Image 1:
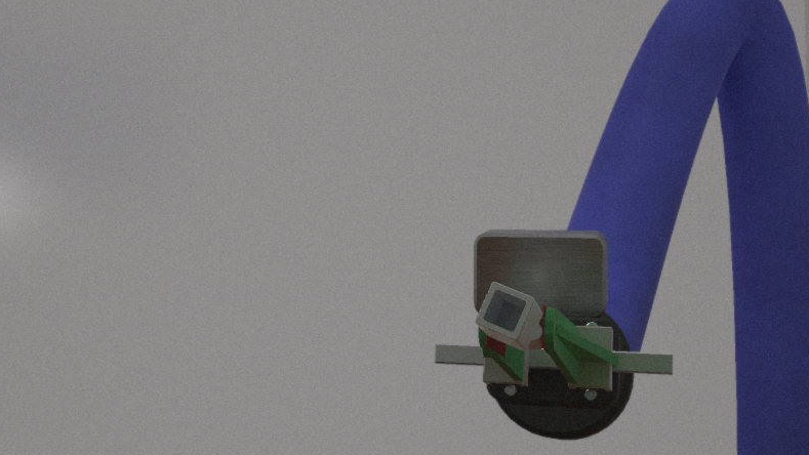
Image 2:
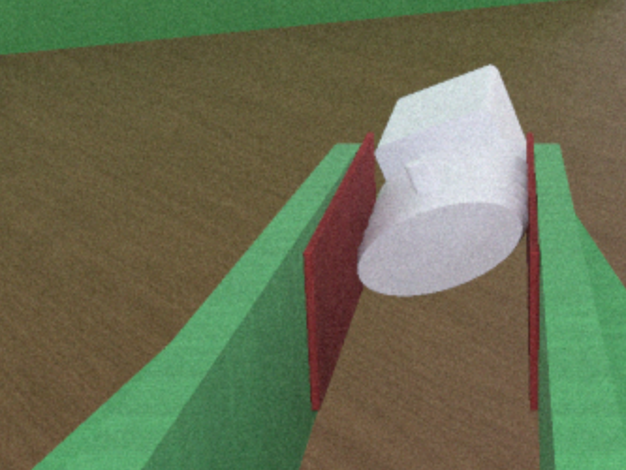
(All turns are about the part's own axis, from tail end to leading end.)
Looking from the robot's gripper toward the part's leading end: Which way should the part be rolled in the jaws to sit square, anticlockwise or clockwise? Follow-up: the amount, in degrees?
clockwise, 21°
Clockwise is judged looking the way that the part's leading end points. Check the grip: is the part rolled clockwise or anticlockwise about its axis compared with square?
anticlockwise
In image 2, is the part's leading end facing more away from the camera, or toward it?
away
